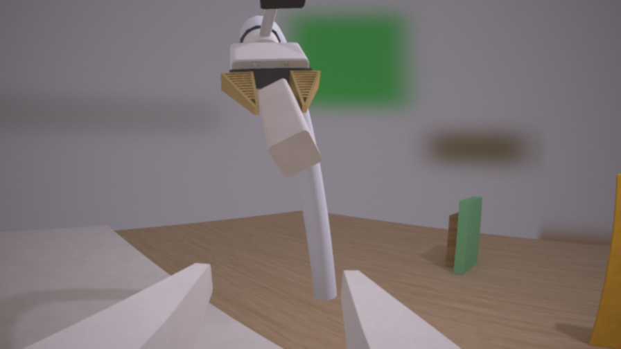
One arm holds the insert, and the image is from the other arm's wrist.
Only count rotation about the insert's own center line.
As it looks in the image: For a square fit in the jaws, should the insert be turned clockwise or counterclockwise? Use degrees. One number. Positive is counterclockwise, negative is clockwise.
-28

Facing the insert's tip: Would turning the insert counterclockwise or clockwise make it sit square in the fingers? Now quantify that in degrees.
clockwise, 28 deg

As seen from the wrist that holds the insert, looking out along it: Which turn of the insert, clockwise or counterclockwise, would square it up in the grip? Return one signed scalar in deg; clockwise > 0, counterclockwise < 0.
-28

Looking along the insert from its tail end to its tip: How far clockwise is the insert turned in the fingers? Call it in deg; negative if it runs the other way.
28
